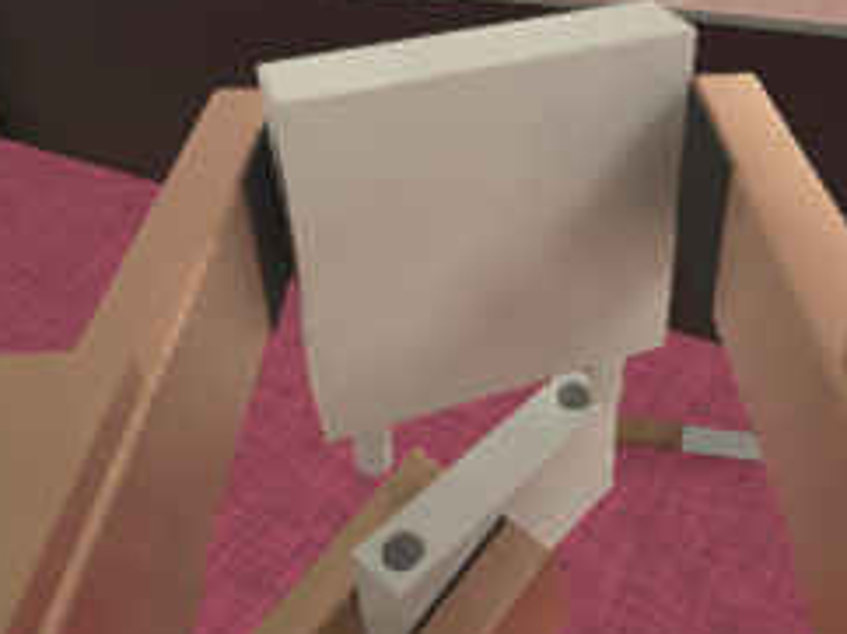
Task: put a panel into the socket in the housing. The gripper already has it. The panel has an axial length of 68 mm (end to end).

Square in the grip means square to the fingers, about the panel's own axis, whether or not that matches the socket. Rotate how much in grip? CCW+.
-20°
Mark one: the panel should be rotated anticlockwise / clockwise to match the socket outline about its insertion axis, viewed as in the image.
anticlockwise
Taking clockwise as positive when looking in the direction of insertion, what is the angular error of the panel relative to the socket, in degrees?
27°
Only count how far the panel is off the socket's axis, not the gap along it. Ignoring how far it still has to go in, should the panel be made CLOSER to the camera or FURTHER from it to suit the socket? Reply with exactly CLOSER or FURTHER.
CLOSER
